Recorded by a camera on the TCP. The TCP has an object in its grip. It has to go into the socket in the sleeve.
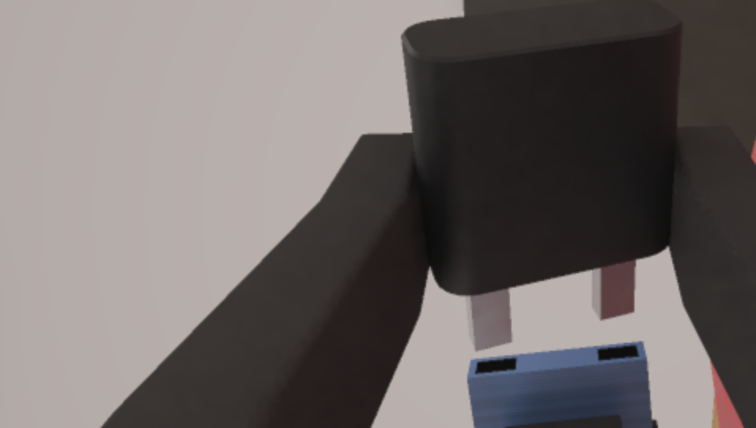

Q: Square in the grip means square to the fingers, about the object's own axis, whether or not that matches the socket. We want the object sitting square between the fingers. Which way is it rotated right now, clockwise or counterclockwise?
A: Right now it's rotated counterclockwise, by 18°.

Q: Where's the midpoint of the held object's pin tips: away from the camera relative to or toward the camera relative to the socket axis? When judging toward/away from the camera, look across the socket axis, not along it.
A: toward

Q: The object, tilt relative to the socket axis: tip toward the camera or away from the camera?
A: away

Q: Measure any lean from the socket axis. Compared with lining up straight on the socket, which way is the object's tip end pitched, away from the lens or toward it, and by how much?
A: Away from the lens, 16°

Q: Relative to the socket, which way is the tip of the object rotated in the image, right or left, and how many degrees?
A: Left, 4 degrees

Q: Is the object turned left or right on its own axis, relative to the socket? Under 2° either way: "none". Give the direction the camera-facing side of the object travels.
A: right

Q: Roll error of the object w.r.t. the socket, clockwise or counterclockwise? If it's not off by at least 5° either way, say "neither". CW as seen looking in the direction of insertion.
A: counterclockwise
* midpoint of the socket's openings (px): (557, 359)
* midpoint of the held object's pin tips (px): (553, 326)
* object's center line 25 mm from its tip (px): (549, 200)
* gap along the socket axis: 0.89 cm
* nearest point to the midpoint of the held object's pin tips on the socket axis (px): (551, 313)
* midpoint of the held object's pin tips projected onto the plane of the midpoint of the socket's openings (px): (558, 373)
